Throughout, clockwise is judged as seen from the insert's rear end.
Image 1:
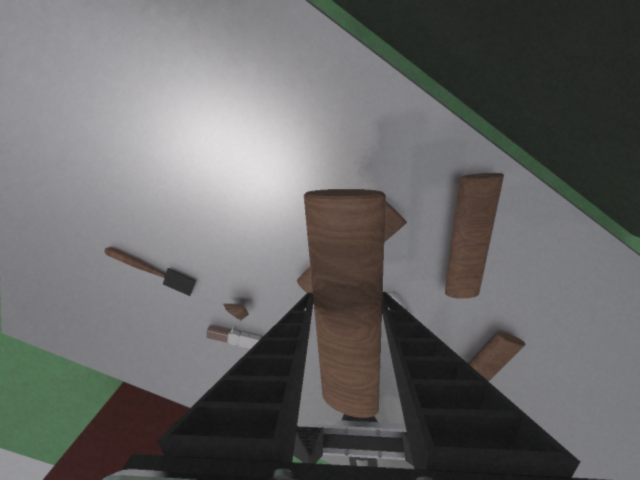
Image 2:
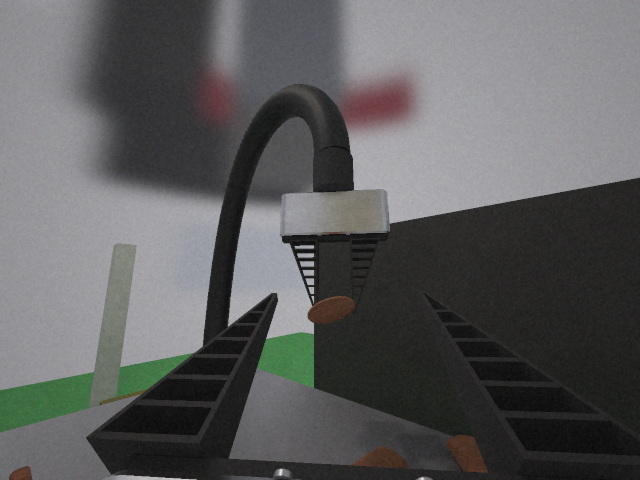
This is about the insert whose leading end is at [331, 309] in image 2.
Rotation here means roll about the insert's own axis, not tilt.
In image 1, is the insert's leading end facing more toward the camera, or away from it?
away

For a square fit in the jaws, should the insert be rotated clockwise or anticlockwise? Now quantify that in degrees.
anticlockwise, 17°
